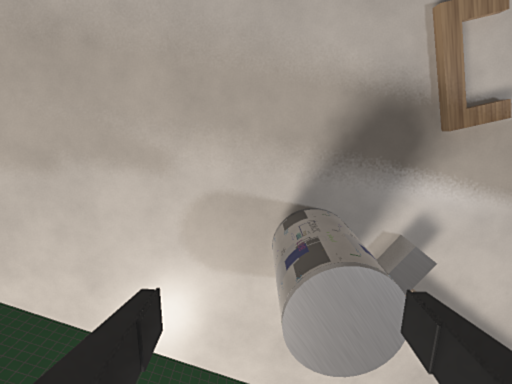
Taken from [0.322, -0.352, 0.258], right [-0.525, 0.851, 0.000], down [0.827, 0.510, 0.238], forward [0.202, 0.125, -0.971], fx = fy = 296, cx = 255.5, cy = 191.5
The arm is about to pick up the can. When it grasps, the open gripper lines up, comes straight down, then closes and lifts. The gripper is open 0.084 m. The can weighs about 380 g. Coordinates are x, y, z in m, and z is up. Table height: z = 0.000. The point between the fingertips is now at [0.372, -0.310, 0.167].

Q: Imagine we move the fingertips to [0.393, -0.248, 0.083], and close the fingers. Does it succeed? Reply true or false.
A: true

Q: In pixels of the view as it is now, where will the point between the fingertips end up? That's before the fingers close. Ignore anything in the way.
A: [332, 297]
